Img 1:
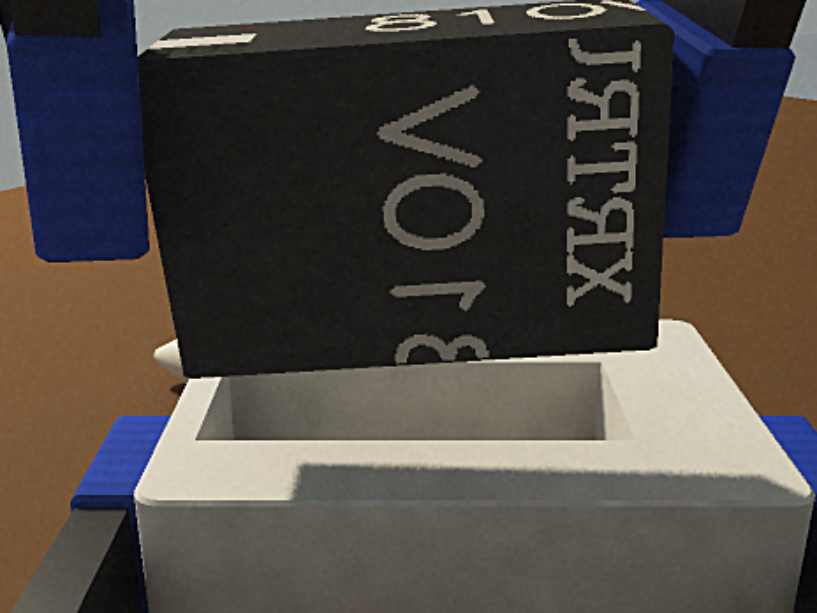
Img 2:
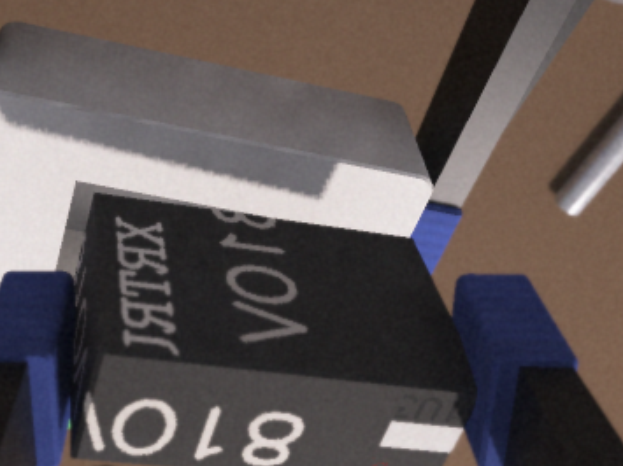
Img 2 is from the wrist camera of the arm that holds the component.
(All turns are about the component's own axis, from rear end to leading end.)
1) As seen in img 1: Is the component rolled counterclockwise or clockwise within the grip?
Clockwise
